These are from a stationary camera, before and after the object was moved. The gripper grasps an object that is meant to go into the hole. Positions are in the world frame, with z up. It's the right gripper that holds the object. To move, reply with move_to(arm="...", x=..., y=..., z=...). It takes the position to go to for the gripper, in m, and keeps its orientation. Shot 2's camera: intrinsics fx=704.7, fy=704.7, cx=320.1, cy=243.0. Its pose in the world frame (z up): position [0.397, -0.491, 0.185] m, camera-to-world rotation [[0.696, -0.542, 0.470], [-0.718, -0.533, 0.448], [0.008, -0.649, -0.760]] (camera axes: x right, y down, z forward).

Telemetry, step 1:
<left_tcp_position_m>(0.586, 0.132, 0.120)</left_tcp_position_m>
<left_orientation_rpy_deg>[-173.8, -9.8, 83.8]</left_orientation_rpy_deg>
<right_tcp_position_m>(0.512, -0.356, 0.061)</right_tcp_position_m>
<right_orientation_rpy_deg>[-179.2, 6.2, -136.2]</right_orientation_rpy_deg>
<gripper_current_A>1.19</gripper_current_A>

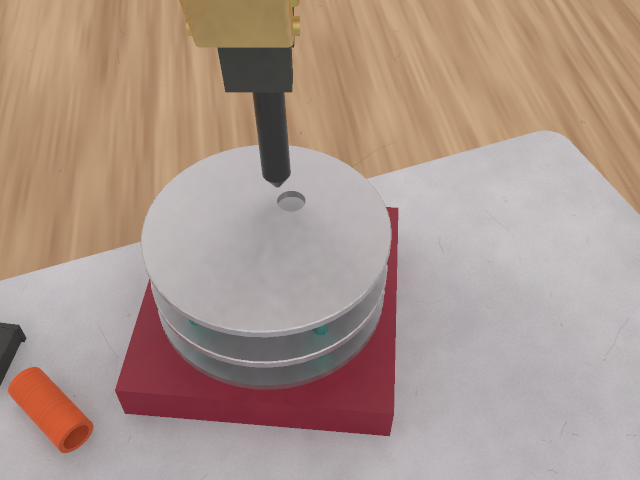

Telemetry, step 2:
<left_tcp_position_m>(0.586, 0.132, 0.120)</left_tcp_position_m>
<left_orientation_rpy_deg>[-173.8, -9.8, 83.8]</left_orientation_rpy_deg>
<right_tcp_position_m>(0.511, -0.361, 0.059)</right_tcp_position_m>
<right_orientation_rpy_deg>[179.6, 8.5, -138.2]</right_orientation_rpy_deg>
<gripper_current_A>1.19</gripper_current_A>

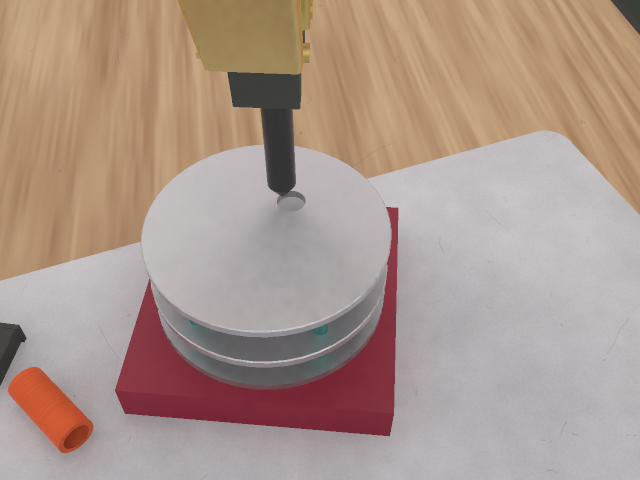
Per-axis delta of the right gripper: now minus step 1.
(-0.001, -0.005, -0.002)

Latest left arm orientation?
[-173.8, -9.8, 83.8]
